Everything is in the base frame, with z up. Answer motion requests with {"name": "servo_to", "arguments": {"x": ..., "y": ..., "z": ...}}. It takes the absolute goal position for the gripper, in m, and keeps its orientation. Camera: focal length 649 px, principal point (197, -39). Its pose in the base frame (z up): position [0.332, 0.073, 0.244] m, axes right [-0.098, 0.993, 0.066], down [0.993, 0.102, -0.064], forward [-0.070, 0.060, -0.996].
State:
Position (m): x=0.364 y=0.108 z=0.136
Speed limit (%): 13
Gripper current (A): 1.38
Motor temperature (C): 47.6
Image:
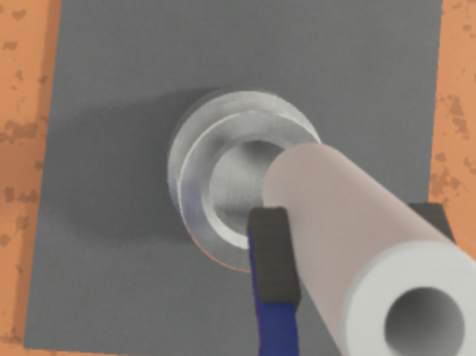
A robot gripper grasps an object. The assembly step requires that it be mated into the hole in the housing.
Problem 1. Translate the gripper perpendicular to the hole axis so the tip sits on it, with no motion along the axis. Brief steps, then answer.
Now at x=0.364 y=0.108 z=0.136
Move by x=0.004 y=-0.008 z=0.000
x: 0.364 + 0.004 = 0.368
y: 0.108 - 0.008 = 0.100
z: 0.136 + 0.000 = 0.136
So: {"name": "servo_to", "arguments": {"x": 0.368, "y": 0.100, "z": 0.136}}
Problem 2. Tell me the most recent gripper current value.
1.38 A
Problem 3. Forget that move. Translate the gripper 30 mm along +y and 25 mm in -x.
{"name": "servo_to", "arguments": {"x": 0.339, "y": 0.138, "z": 0.136}}
